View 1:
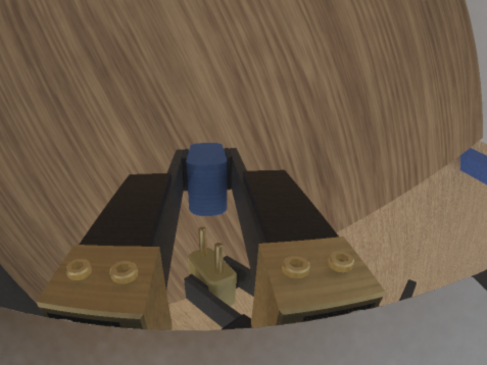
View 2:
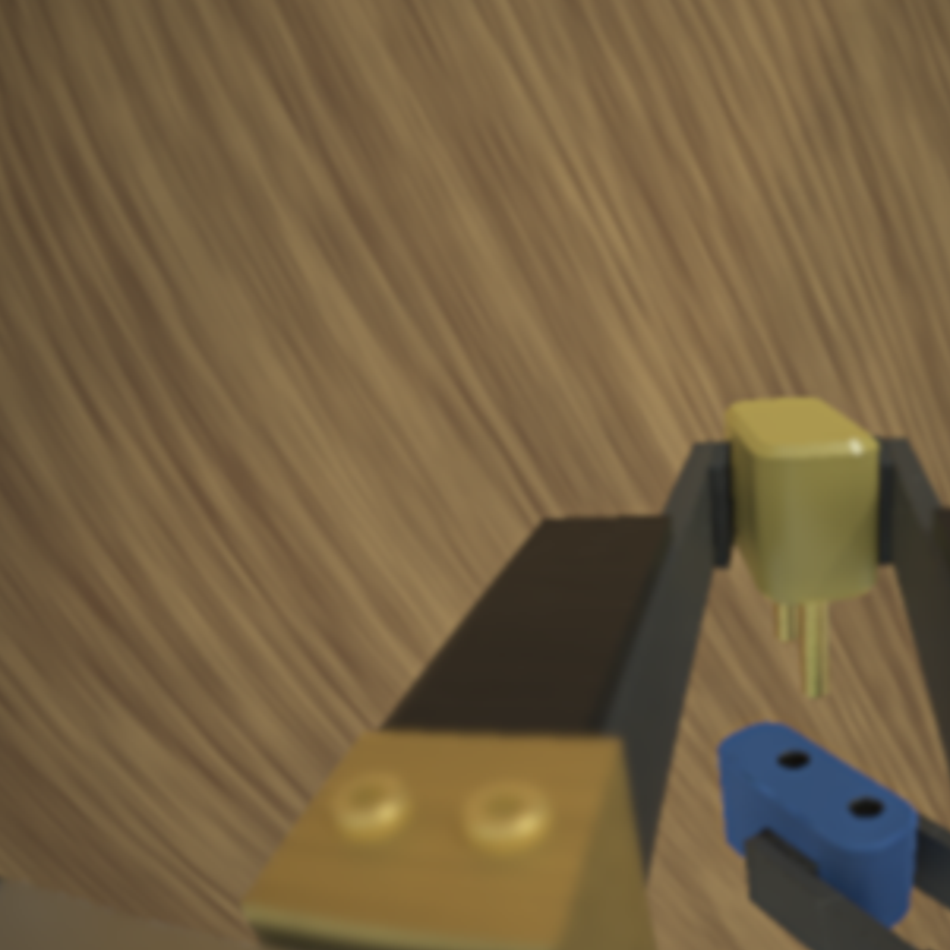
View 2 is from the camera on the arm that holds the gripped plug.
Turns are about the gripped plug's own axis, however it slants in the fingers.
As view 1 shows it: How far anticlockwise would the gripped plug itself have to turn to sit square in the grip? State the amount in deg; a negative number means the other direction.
13.6
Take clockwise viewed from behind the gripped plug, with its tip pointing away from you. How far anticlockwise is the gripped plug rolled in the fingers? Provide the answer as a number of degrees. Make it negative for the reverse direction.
13.6
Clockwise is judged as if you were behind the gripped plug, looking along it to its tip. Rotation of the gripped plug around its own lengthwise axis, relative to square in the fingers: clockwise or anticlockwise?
Anticlockwise
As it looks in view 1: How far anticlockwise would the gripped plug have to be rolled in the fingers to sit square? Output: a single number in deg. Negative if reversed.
13.6
